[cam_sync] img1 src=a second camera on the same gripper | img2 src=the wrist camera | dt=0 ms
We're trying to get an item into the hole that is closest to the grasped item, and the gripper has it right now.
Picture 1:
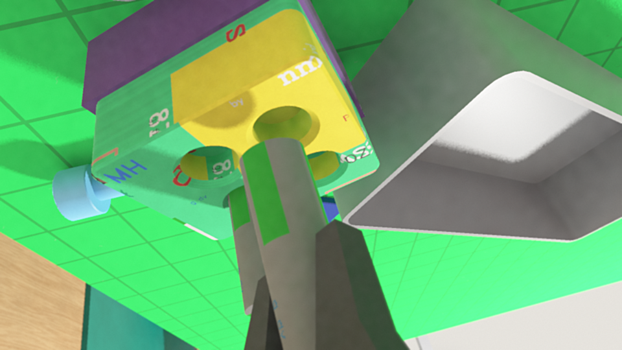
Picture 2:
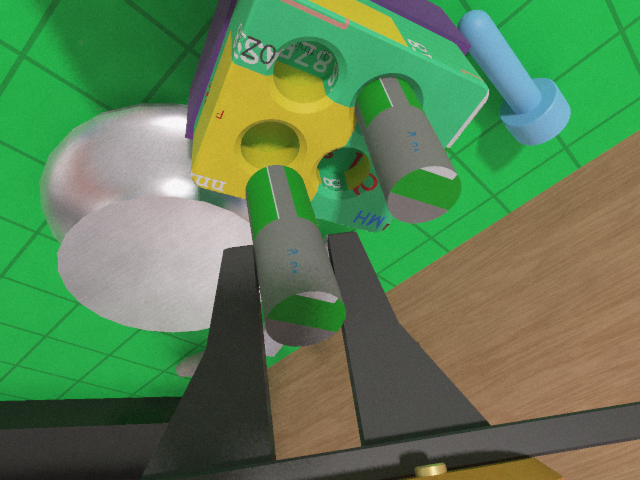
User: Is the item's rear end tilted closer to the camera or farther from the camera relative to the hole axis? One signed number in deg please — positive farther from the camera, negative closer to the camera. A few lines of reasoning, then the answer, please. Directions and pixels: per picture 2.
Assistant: If it were straight, the item would be seen about 41° from end-on
It's seen about 34° from end-on
Its rear end leans 41 - 34 = 7° closer to the camera, so its tip points farther from the camera
Final answer: -7
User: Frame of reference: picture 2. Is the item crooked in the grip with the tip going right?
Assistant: No
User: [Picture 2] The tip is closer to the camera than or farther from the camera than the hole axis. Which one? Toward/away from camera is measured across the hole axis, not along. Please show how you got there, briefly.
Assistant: Picture 2: tip at [275, 191], hole at [270, 151]
Picture 1: tip at [272, 156], hole at [283, 132]
Let g be the gap along the axis, d the offset away from picture 2's camera, and s the offset to the right in picture 2
s ≈ 0.0 mm
In picture 2 it looks 11.0 mm out along the axis: 0.59 g + 0.81 d = 11.0
In picture 1 it looks 5.1 mm out along the axis: 0.77 g - 0.45 d + 0.45 s = 5.1
Solving: g = 10.2 mm, d = 6.1 mm
Final answer: Farther
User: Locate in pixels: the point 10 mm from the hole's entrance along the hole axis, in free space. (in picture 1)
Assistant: [291, 161]
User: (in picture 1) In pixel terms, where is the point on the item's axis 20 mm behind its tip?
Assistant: [292, 230]
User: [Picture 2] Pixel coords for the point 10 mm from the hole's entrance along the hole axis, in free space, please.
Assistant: [273, 173]
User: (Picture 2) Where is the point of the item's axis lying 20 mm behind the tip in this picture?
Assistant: [286, 236]
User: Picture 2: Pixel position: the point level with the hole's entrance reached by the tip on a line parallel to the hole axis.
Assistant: [272, 168]
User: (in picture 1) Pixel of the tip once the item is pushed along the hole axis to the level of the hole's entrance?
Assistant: [265, 126]
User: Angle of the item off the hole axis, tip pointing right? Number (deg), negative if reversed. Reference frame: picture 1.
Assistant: -2
